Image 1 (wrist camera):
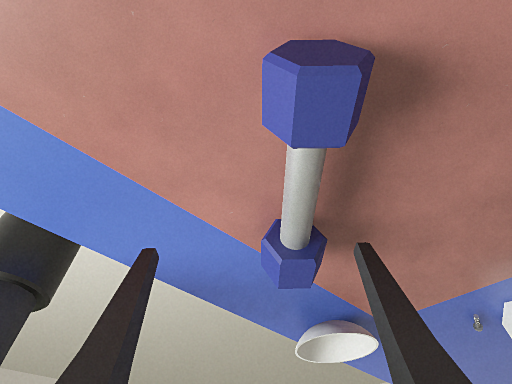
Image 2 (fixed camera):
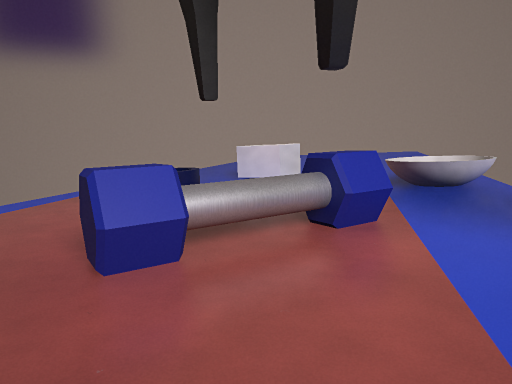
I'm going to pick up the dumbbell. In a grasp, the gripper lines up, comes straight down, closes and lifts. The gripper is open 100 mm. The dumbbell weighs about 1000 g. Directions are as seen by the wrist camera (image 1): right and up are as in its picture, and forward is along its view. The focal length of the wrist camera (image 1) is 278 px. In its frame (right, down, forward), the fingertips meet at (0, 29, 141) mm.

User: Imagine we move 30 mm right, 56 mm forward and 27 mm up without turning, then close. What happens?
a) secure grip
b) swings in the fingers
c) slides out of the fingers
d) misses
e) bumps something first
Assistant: a
